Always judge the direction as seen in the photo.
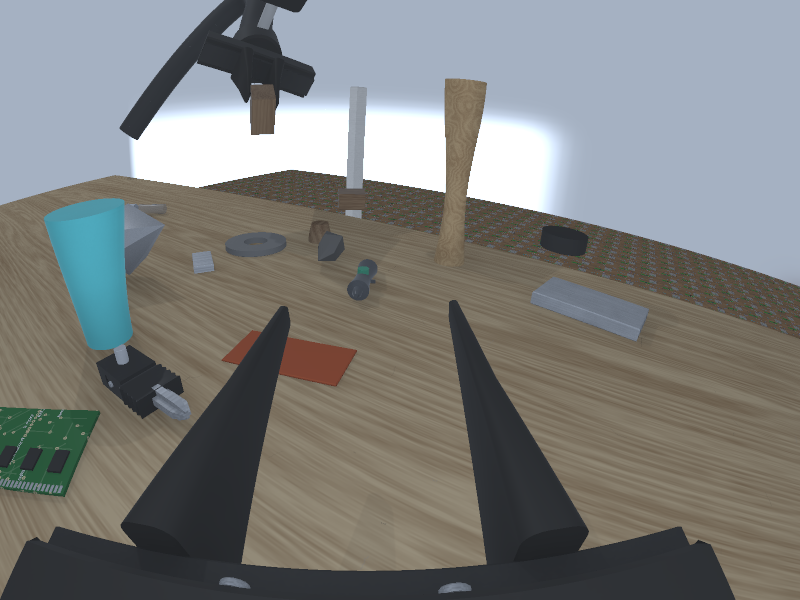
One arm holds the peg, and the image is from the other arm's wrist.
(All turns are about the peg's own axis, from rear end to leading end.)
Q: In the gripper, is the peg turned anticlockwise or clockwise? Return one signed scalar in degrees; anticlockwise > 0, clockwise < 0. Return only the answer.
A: 21
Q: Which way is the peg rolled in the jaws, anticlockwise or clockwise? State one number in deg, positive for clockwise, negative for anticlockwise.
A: -21
